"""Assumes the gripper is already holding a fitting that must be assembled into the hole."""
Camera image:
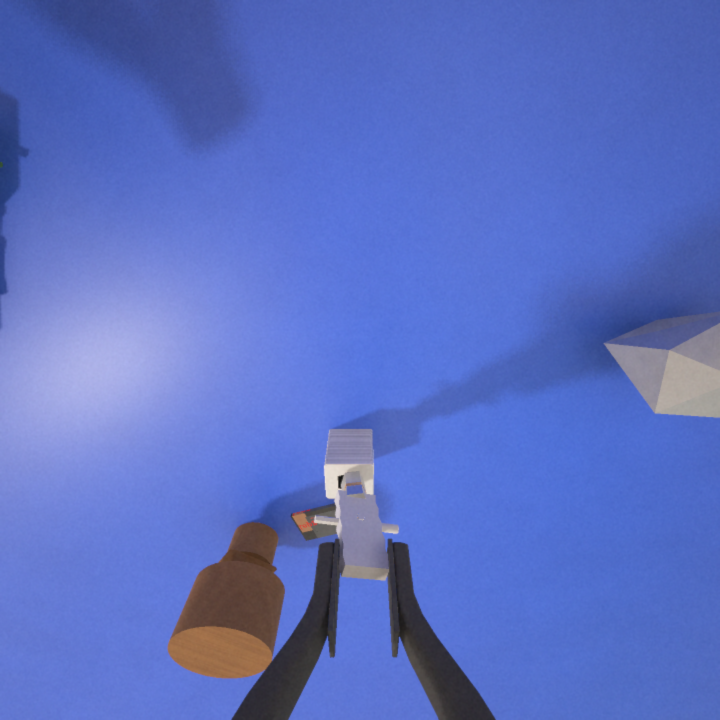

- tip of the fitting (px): x=352, y=479
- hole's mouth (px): x=349, y=482
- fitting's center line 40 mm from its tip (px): x=362, y=553
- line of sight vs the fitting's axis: 39.4°
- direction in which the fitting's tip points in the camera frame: [-0.12, -0.34, 0.93]
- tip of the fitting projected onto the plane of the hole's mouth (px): x=352, y=477
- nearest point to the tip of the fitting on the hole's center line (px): x=349, y=484
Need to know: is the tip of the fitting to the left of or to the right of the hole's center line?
right
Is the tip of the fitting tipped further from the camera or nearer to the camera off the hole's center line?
further
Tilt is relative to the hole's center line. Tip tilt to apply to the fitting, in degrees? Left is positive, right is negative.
-6.8°
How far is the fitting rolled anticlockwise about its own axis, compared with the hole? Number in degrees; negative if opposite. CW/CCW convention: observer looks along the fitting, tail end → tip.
-16.2
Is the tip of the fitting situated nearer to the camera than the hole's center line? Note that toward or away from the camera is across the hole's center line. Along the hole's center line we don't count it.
yes
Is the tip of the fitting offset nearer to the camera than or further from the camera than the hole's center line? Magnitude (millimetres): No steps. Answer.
nearer, 3.0 mm
